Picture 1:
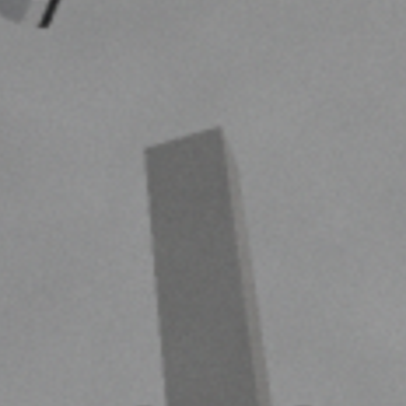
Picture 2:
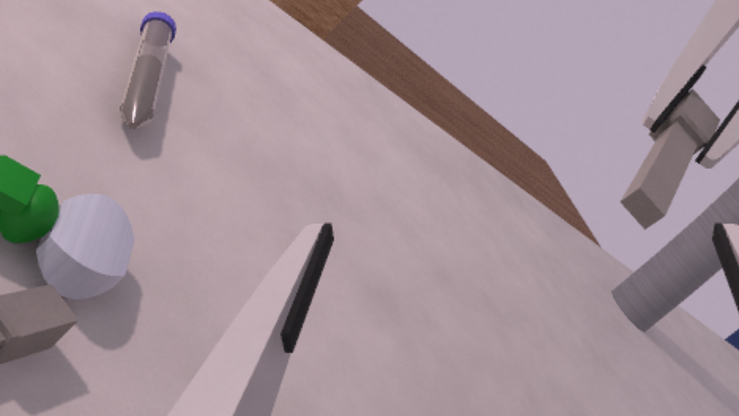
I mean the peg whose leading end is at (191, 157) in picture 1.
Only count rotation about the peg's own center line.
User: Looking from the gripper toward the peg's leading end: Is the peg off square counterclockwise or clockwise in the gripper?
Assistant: counterclockwise
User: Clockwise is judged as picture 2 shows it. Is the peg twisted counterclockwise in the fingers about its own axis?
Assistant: no
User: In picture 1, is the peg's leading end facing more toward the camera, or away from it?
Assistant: away
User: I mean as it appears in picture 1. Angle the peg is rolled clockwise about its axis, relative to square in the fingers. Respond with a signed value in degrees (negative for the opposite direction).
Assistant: -17
